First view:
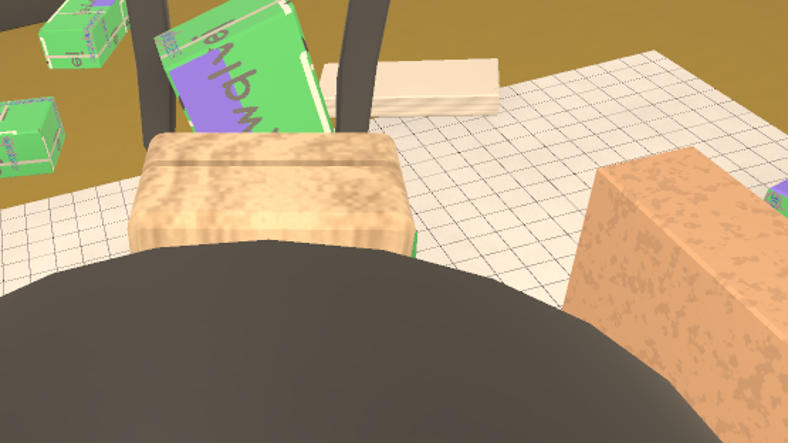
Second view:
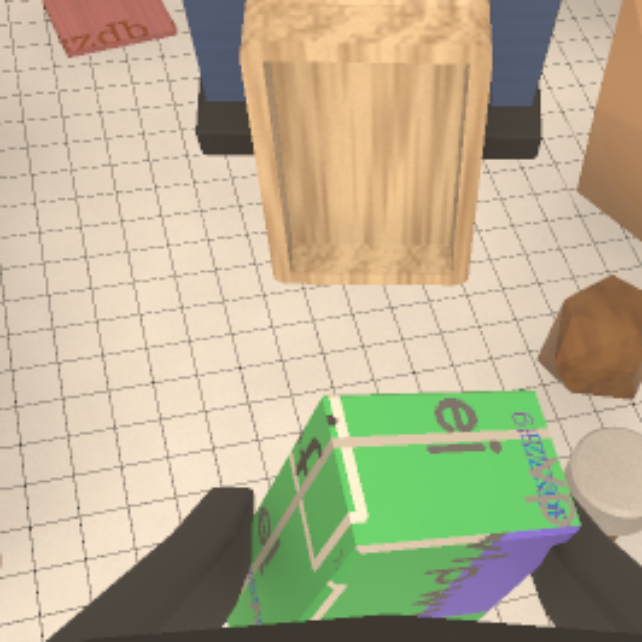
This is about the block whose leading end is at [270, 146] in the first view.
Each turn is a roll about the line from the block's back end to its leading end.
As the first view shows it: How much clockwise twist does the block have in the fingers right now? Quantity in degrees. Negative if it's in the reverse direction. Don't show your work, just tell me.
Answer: -20
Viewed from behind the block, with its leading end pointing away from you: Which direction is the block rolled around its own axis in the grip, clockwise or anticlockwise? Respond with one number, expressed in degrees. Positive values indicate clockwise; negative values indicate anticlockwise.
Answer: 20
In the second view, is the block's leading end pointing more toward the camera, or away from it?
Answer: Away
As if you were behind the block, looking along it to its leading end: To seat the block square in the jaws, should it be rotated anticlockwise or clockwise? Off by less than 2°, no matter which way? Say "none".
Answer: Anticlockwise
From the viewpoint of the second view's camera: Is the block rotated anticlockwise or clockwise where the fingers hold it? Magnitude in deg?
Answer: Clockwise, 20°
